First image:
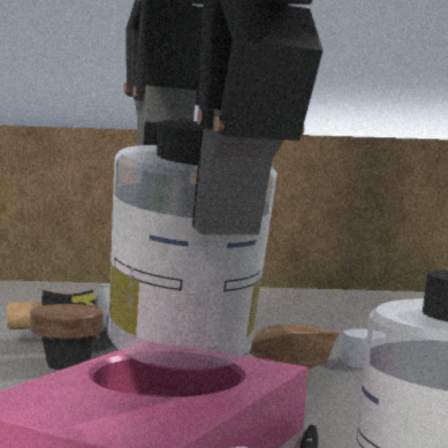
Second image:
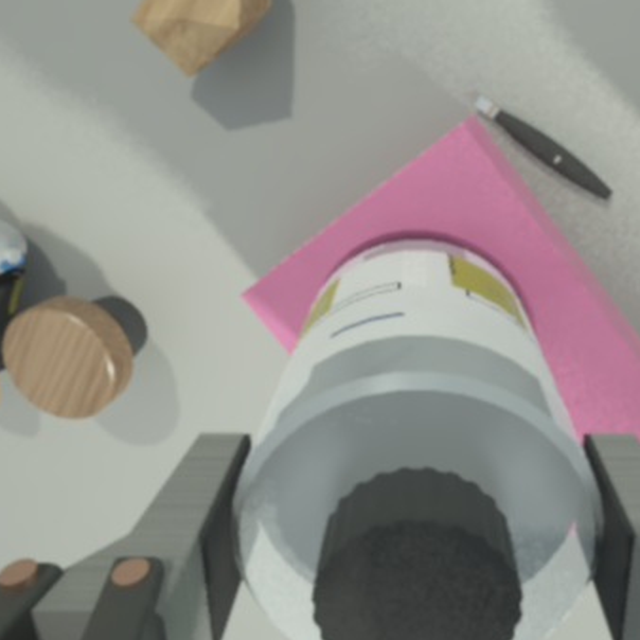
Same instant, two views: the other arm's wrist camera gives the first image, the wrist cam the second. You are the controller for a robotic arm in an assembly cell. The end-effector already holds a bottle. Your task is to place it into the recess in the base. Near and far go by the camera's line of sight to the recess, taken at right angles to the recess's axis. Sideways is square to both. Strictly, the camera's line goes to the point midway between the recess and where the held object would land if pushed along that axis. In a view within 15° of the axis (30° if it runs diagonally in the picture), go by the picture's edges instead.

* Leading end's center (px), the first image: (180, 340)
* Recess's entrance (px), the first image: (167, 371)
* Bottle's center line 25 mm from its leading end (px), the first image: (185, 287)
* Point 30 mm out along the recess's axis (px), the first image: (168, 306)
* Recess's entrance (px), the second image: (421, 339)
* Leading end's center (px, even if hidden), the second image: (417, 344)
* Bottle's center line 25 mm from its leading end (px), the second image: (417, 388)
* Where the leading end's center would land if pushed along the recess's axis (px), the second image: (425, 323)
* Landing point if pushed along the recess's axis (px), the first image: (179, 371)
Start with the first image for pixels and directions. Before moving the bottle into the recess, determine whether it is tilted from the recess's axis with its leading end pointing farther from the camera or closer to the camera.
Farther
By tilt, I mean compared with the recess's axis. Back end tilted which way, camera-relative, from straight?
Toward the camera.
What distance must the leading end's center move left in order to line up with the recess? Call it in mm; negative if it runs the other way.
6
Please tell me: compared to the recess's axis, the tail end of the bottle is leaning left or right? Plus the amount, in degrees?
4° right
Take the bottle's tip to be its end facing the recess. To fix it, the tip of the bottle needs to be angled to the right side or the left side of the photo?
It needs to be angled to the right side.
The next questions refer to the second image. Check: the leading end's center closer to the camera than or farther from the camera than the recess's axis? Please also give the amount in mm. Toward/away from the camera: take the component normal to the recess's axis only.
5 mm closer
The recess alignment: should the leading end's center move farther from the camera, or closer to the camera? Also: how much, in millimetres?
5 mm farther
